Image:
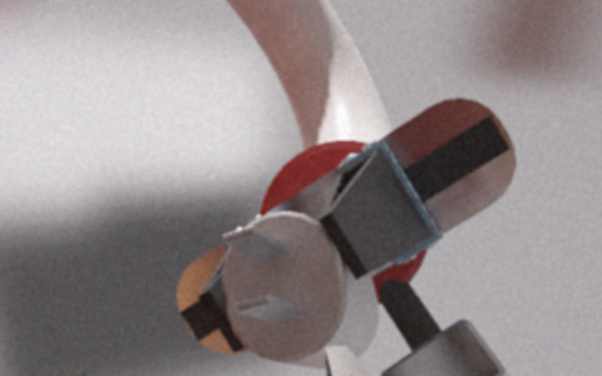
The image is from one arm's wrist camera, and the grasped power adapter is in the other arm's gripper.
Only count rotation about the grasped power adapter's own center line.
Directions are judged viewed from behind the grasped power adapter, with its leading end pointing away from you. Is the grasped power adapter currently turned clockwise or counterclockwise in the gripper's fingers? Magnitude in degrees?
15° counterclockwise
